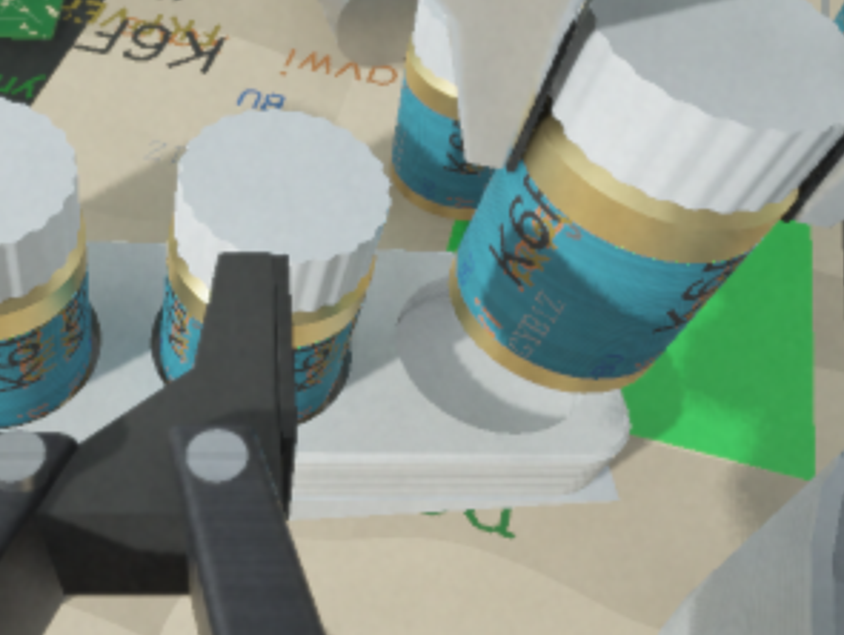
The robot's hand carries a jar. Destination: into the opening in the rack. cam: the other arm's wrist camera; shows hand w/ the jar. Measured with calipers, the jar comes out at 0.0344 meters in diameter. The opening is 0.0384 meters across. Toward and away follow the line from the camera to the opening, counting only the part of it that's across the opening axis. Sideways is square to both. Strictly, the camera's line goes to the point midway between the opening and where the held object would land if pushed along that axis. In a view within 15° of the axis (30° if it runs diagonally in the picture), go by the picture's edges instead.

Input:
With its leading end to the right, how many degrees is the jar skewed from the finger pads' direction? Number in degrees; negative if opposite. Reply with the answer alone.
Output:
-3
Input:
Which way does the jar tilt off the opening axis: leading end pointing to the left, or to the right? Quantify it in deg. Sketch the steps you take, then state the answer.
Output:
Leading end at (549, 310)
50 mm back along its center line: (722, 46)
If it were straight, that would be at (714, 46)
The difference has a component of 6.6 px to the right
At about 9.04 px/mm, that's 6.6 / 9.04 = 0.7 mm
Its back end leans asin(0.7 / 50) = 1° that way, so its leading end points to the left
=> left, 1°
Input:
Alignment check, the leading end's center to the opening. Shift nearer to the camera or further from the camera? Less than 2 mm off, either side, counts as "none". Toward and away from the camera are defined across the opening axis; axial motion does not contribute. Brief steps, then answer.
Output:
Leading end at (549, 310), opening at (492, 349)
Gap along the axis ≈ 29.9 mm
Pushed straight in, it lands at (487, 408)
Its miss has a component of 53.8 px nearer to the camera
Scale that way ≈ 4.05 px/mm
Offset = 53.8 / 4.05 = 13.3 mm
=> further
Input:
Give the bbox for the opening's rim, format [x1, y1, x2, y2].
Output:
[395, 274, 588, 433]
